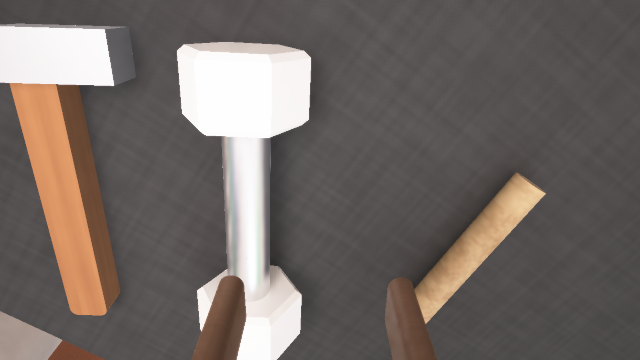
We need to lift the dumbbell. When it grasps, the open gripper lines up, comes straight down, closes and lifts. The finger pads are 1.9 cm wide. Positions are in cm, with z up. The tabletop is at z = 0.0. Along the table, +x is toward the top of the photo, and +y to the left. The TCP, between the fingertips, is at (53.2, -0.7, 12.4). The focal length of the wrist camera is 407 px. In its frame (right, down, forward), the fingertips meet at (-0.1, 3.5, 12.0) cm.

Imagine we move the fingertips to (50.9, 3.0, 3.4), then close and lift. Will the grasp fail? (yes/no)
yes

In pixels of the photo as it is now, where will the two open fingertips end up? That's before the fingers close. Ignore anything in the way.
(208, 218) and (286, 219)

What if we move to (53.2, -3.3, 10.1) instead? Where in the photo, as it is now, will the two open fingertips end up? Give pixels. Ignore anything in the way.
(331, 254) and (449, 255)

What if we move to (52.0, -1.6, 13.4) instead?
(274, 355) and (418, 357)

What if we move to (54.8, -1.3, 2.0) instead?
(290, 139) and (369, 140)
